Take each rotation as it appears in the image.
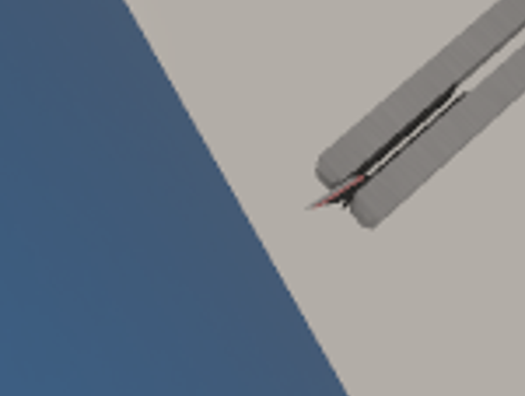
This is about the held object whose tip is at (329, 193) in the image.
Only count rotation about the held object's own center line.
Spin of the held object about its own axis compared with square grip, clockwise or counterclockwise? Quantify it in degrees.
Clockwise, 11.5°
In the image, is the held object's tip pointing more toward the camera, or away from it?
Toward
